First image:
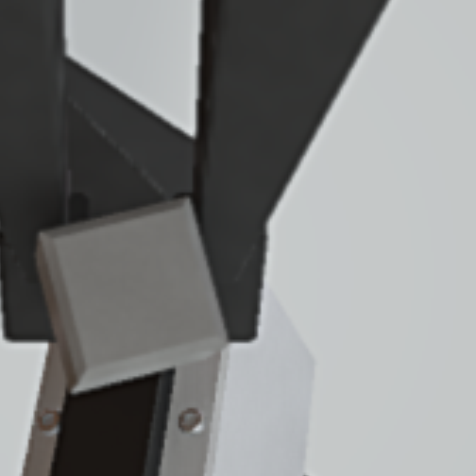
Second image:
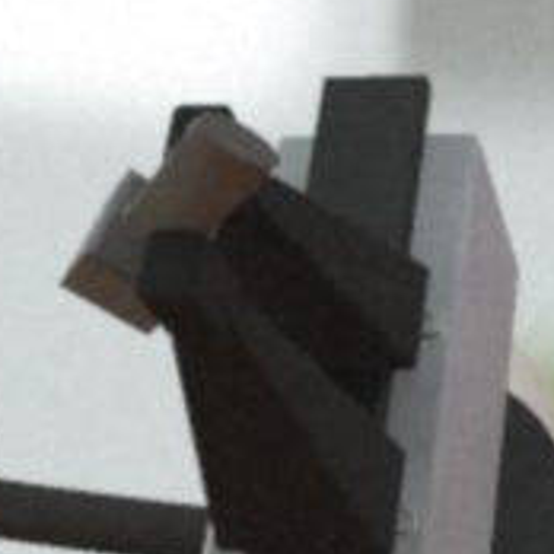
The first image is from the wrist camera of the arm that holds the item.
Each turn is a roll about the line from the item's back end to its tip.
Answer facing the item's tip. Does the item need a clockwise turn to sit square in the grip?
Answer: no
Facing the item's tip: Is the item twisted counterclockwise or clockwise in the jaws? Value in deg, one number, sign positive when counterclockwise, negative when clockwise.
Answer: -15
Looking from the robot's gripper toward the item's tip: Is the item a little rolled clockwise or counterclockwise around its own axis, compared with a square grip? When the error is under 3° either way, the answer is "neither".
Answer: counterclockwise
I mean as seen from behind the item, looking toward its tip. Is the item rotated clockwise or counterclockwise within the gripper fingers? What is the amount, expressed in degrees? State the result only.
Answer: counterclockwise, 15°
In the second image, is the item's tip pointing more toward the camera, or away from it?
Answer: toward
